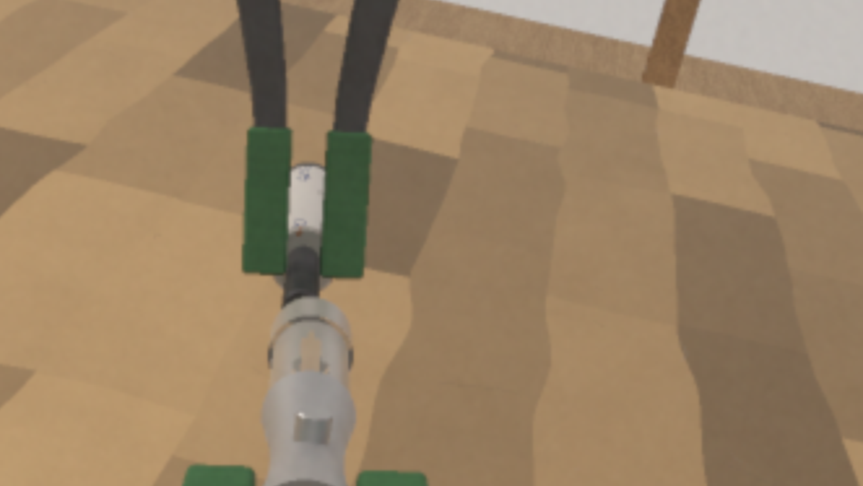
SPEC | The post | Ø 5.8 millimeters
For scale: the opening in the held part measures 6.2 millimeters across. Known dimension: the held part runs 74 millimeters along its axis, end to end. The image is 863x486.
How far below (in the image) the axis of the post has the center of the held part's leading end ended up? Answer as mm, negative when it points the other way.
1.0
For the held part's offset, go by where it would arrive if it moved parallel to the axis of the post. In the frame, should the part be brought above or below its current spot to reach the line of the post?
Above
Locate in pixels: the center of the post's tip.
(300, 308)
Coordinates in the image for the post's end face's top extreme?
(300, 292)
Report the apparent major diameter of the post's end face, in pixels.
32 px
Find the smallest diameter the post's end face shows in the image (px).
31 px
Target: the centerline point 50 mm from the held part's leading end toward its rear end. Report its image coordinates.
(307, 452)
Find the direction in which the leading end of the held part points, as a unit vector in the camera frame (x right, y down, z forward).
[0.02, -0.34, 0.94]
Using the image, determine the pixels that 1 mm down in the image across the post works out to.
6.5
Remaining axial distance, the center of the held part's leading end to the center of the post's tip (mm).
Unclear when looking along the axis: about 0 to 19 mm. A side view would settle it.
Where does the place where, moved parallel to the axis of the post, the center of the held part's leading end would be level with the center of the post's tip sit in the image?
(311, 314)
